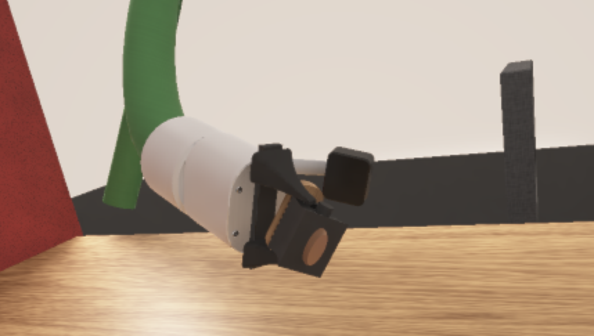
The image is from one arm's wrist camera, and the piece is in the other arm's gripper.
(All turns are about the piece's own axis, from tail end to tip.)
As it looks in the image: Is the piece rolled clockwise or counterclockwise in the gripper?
clockwise
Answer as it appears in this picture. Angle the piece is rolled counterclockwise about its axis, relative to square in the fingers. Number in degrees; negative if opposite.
-20
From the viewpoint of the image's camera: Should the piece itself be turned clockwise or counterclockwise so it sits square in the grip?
counterclockwise
